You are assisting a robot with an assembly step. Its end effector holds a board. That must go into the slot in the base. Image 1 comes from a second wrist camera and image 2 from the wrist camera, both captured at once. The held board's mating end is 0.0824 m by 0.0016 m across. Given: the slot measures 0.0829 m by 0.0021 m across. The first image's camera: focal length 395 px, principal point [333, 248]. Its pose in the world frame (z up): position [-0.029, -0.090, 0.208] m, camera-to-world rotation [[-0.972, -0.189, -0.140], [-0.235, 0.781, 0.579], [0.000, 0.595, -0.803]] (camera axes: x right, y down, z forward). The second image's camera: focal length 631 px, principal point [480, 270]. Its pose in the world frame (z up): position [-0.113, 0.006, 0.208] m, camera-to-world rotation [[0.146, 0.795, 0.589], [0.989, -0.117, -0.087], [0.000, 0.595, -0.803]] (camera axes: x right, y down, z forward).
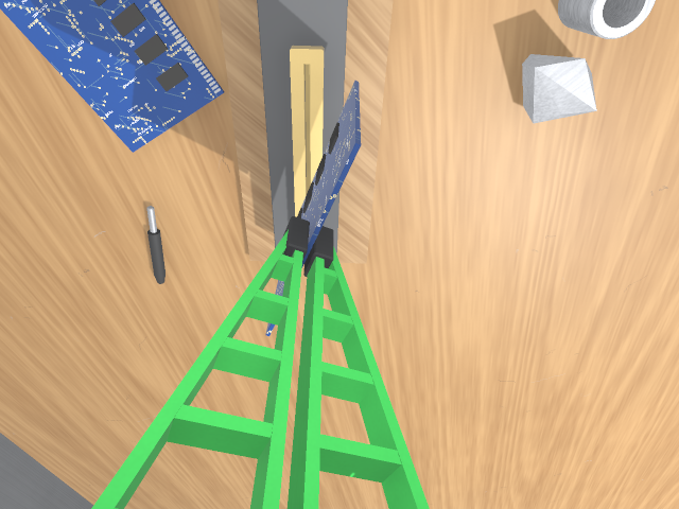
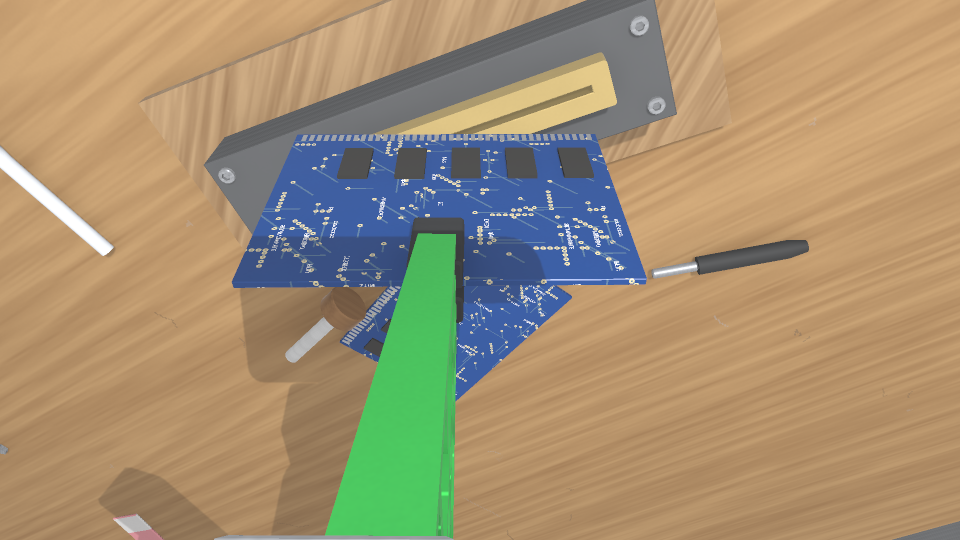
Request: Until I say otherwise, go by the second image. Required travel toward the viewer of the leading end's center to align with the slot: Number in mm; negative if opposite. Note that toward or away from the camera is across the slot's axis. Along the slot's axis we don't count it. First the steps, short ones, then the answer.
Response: The second image: leading end at [447, 136], slot at [456, 136]
The first image: leading end at [318, 170], slot at [307, 159]
Let g be the gap along the axis, d the offset away from the second image's camera, and s the offset to the right in the second image
s ≈ -2.6 mm
In the second image it looks 0.2 mm out along the axis: 0.42 g + 0.91 d + 0.01 s = 0.2
In the first image it looks 3.7 mm out along the axis: 0.41 g - 0.3 d + 0.86 s = 3.7
Solving: g = 11.0 mm, d = -4.8 mm
So: -4.8
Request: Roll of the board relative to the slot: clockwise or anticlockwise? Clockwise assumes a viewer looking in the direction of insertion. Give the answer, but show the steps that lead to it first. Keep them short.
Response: Across its leading end, its midline runs from [304, 136] to [587, 136]
Matched to the slot, that would run from [321, 180] to [584, 88]
So it's rolled about 21° clockwise
So: Clockwise
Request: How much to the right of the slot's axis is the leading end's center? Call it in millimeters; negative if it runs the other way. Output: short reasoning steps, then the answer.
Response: Leading end at [447, 136], slot at [456, 136]
Gap along the axis ≈ 11.1 mm
Pushed straight in, it lands at [448, 120]
Its miss has a component of 8.9 px to the left
Scale that way ≈ 3.4 px/mm
Offset = 8.9 / 3.4 = 2.6 mm
So: -2.6
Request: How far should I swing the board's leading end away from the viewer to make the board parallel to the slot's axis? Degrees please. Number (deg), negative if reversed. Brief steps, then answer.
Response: If it were straight, the board would be seen about 25° from end-on
It's seen about 27° from end-on
Its rear end leans 27 - 25 = 2° away from the viewer, so its leading end points toward the viewer
So: 2
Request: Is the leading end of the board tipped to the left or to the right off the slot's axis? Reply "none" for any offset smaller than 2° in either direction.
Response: none
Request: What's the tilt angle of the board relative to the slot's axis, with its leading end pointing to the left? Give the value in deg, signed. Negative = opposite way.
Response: 1
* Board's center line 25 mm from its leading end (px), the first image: [314, 197]
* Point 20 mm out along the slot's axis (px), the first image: [305, 179]
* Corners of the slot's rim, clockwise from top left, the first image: [304, 68], [309, 68], [310, 230], [306, 230]
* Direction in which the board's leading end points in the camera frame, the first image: [0.04, -0.60, 0.80]
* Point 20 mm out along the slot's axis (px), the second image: [453, 167]
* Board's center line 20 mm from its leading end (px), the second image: [445, 172]
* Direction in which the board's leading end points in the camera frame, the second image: [-0.02, -0.62, 0.78]
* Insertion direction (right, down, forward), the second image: [0.00, -0.60, 0.80]
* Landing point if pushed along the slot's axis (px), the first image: [319, 159]
